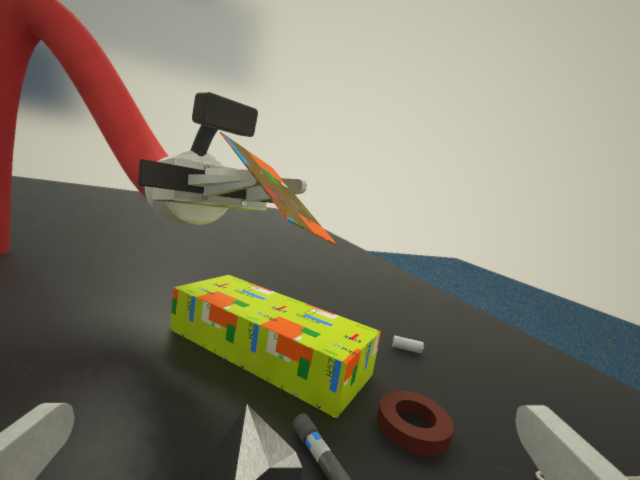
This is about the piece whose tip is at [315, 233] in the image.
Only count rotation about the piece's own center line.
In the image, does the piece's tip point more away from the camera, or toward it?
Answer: toward
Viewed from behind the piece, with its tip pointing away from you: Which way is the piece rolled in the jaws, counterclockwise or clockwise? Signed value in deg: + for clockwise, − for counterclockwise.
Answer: -20
